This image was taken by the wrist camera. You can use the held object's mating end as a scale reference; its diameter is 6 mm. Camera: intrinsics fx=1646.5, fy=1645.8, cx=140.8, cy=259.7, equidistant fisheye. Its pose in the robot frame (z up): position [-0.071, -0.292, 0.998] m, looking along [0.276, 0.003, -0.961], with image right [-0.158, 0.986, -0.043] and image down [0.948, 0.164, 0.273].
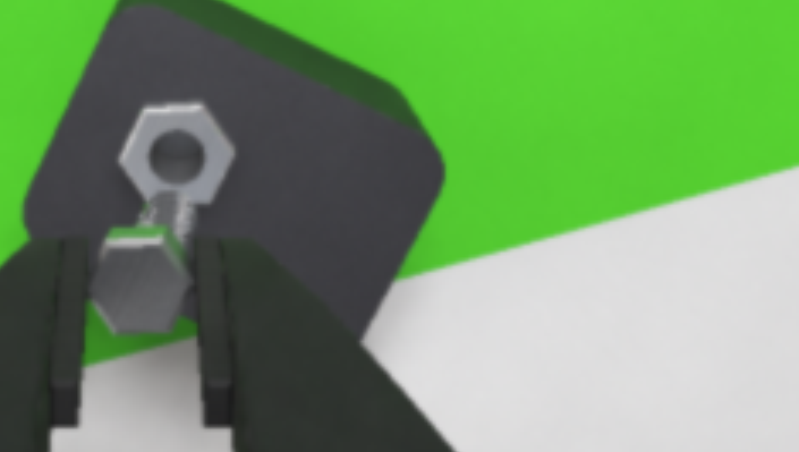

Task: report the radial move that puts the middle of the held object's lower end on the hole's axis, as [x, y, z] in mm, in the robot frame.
[0.9, 0.1, 0.0]

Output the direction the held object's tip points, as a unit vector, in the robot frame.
[-0.01, 0.08, -1.00]

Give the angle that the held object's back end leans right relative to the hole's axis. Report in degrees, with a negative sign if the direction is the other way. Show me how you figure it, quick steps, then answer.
Tip at (170, 215)
20 mm back along its center line: (147, 265)
If it were straight, that would be at (165, 265)
The difference has a component of 17.5 px left
At about 10.27 px/mm, that's 17.5 / 10.27 = 1.7 mm
Its back end leans asin(1.7 / 20) = 5° that way, so its tip points right
=> -5

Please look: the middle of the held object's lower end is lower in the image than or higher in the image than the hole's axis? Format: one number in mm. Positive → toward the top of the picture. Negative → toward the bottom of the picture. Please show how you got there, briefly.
Tip at (170, 215), hole at (176, 157)
Gap along the axis ≈ 33.7 mm
Pushed straight in, it lands at (177, 150)
Its miss has a component of 6.9 px toward the top of the picture
Scale that way ≈ 7.57 px/mm
Offset = 6.9 / 7.57 = 0.9 mm
=> 0.9

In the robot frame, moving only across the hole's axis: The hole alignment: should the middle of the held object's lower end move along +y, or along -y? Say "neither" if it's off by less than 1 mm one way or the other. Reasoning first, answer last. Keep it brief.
Move right ≈ 0.0 mm, along [-0.16, 0.99, 0.00]
Move toward the bottom of the picture ≈ 0.9 mm, along [0.99, 0.16, 0.00]
y: 0.0 × 0.99 + 0.9 × 0.16 = 0.1 mm
=> neither

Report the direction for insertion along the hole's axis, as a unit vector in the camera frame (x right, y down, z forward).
[0.04, -0.27, 0.96]

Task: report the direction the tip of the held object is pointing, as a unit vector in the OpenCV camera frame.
[0.13, -0.27, 0.95]
